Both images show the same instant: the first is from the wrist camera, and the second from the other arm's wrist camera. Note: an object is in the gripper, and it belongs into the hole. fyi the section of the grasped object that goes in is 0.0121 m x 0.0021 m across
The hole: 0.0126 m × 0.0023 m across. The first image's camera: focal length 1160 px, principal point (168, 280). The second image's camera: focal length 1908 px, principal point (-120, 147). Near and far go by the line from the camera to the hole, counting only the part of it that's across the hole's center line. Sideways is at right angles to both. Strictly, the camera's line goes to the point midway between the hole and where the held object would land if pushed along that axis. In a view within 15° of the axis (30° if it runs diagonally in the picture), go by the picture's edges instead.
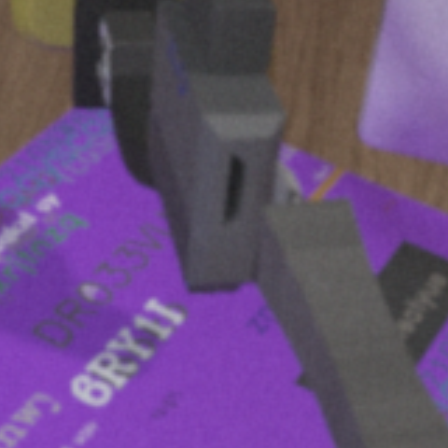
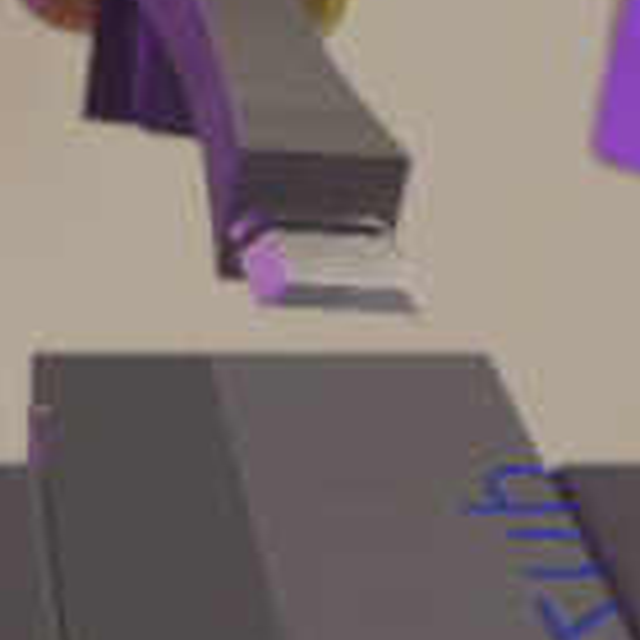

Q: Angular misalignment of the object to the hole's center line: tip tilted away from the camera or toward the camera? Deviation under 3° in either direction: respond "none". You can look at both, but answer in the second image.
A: none
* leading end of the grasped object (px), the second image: (344, 298)
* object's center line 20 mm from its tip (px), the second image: (287, 157)
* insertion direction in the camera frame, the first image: [-0.16, -0.60, 0.78]

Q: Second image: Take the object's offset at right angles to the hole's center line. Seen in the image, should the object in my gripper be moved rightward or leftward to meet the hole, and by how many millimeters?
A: Leftward, 5.2 mm

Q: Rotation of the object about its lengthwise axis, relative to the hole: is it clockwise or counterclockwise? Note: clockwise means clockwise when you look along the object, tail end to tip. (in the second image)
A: counterclockwise

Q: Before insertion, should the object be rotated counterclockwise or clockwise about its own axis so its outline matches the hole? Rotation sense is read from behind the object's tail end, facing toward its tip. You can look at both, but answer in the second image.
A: clockwise
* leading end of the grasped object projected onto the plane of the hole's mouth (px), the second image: (369, 361)
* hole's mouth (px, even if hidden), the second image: (303, 414)
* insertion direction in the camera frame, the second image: [0.00, 0.47, -0.88]
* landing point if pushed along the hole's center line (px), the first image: (268, 166)
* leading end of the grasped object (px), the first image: (281, 196)
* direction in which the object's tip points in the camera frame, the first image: [-0.17, -0.61, 0.78]
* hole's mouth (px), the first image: (235, 190)
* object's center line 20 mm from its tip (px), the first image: (322, 288)
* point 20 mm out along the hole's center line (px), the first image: (267, 277)

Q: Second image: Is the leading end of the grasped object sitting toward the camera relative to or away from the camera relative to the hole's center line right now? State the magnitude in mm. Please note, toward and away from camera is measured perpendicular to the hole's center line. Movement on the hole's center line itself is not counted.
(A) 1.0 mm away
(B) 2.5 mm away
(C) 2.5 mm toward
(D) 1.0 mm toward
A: C

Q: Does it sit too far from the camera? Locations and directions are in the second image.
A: No.
